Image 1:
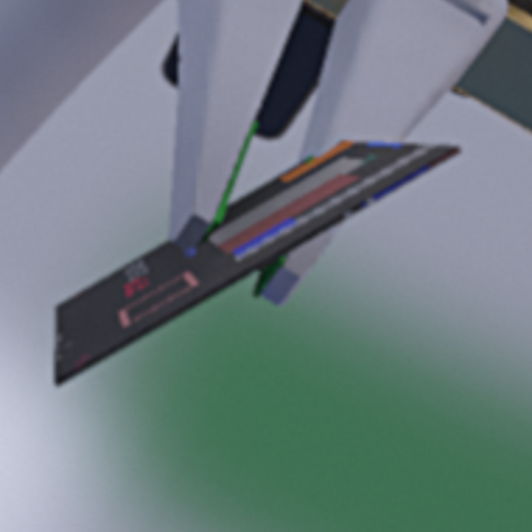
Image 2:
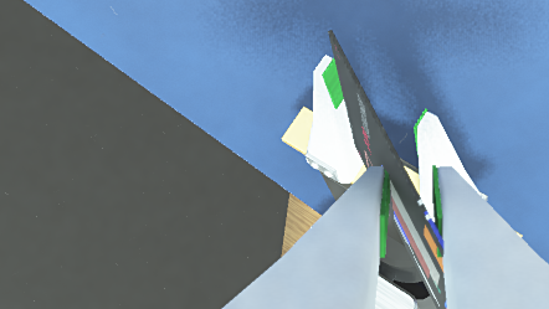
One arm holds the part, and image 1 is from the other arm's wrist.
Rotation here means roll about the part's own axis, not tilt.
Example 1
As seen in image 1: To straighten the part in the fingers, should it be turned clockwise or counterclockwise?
counterclockwise

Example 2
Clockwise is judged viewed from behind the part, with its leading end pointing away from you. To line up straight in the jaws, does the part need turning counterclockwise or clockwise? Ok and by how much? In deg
clockwise, 28°

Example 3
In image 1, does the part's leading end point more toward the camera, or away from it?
toward

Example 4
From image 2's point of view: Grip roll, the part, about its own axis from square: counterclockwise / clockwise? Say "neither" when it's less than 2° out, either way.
counterclockwise

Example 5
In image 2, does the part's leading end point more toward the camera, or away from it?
away
